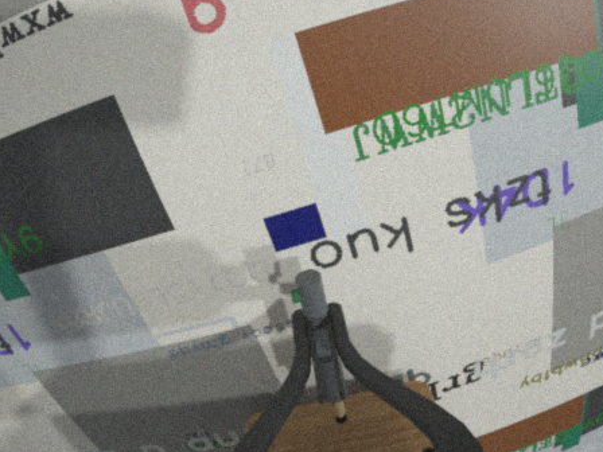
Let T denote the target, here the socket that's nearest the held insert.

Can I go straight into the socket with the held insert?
Yes. It's lined up and straight, so guide it straight in.
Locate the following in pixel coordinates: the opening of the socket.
(341, 418)
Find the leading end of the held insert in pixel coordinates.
(340, 415)
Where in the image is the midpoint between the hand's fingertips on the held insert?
(316, 309)
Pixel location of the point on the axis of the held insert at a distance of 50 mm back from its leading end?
(318, 321)
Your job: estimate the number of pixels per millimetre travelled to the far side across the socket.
2.1
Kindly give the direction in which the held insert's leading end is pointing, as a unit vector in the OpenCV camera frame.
[0.19, 0.89, 0.42]
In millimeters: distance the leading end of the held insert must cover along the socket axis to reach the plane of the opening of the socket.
2 mm
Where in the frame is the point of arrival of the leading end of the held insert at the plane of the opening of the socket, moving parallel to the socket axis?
(341, 418)
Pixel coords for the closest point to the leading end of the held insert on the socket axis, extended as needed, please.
(340, 415)
